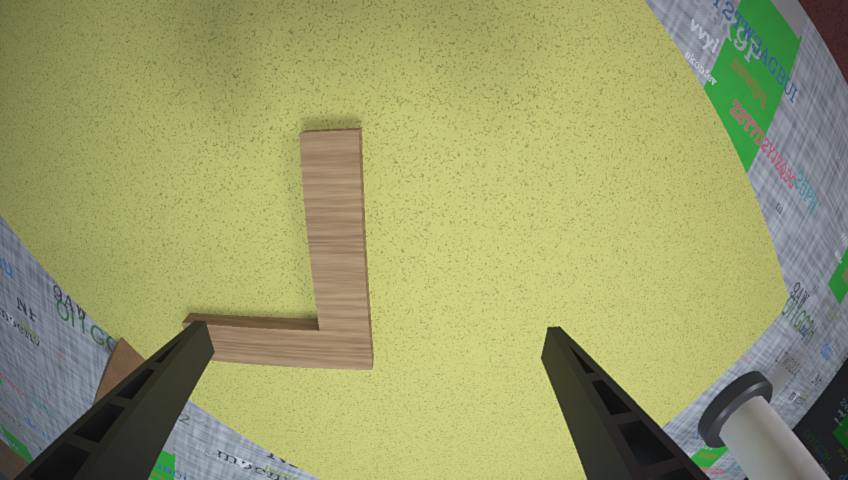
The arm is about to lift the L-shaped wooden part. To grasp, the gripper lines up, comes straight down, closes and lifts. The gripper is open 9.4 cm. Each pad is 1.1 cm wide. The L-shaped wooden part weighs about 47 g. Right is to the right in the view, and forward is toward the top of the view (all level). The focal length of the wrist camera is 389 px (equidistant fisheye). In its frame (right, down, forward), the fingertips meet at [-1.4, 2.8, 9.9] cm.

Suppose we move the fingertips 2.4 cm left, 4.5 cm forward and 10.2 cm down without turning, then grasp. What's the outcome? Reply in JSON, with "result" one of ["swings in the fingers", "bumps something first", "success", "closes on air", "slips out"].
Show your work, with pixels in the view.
Open fingertips: [245, 137] and [434, 132]
Their height above the table: 0.5 cm
Way in: clear.
The fingers overlap it by 0.8 cm from their tips.
Width at the pads: 2.7 cm
Once gripped, the pads press on it head-on.
Weight: about 47 g
Center of mass: [300, 297], 9.1 cm horizontally from the middle of where it's gripped
The pads can hold that.
Answer: {"result": "success"}

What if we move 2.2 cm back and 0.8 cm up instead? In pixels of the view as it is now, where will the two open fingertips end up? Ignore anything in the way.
[220, 411] and [538, 418]

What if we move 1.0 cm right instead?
[239, 339] and [575, 340]
